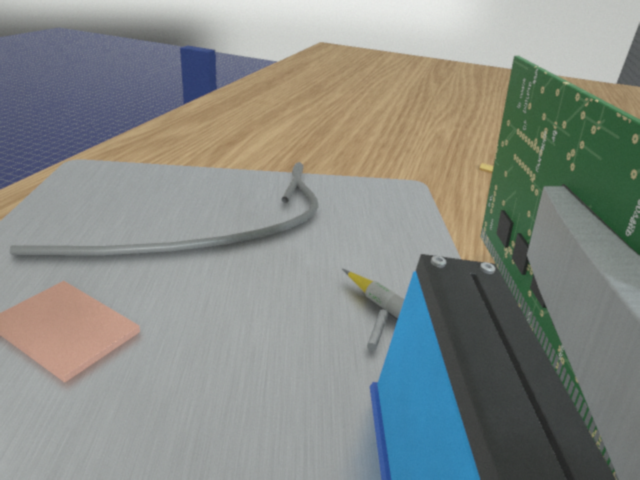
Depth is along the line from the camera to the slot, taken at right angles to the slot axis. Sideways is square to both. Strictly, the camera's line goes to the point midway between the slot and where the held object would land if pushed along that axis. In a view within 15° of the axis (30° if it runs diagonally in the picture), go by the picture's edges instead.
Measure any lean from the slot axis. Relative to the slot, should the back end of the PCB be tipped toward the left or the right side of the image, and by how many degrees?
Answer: Toward the right side, 8 degrees

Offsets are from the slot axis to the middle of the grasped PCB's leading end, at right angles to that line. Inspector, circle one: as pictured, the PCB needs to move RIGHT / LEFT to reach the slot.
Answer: Right

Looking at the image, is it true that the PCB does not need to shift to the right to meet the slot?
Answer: No

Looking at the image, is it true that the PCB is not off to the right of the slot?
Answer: Yes

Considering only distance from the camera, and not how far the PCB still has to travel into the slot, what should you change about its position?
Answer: Move it farther from the camera

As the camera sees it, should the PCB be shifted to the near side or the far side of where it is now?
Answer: the far side

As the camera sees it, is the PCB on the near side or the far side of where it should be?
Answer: the near side
